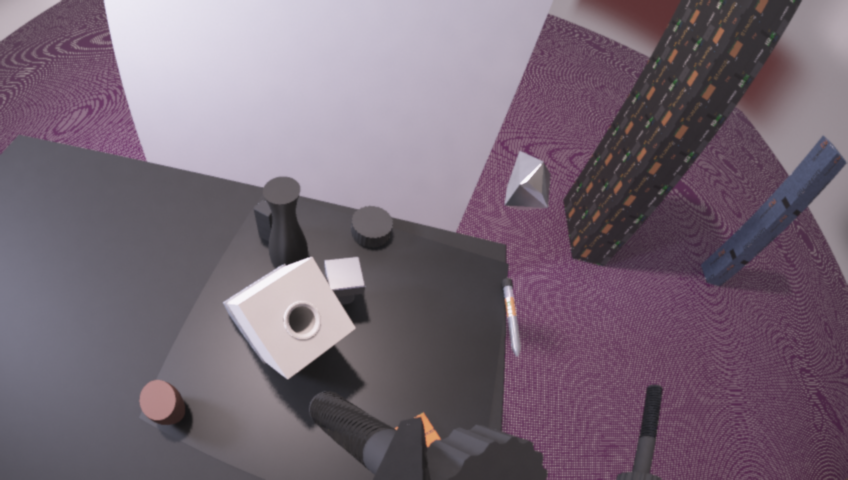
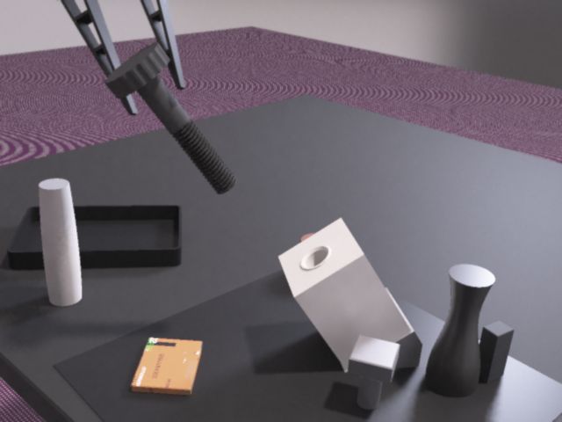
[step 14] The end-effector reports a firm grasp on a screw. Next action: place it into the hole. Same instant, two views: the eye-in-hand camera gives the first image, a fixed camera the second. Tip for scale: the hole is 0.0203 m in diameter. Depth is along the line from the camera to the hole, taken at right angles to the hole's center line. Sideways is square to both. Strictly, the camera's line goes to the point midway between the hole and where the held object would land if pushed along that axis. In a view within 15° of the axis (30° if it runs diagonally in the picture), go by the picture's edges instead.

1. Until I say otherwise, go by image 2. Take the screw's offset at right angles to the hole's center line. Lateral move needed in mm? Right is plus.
26 mm
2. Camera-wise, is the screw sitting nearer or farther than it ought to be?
farther
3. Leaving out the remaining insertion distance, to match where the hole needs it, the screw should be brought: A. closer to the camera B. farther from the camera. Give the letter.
A
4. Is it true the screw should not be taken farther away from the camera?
Yes
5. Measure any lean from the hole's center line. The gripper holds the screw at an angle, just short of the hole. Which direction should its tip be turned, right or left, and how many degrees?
Left, 2.3 degrees
